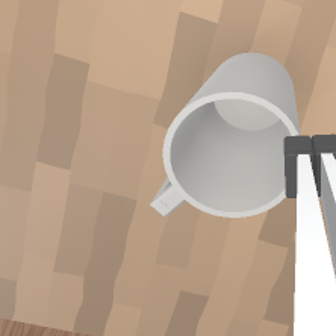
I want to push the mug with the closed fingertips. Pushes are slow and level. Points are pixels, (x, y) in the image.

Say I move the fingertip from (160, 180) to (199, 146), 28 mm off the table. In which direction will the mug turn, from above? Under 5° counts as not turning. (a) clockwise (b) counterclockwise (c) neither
c
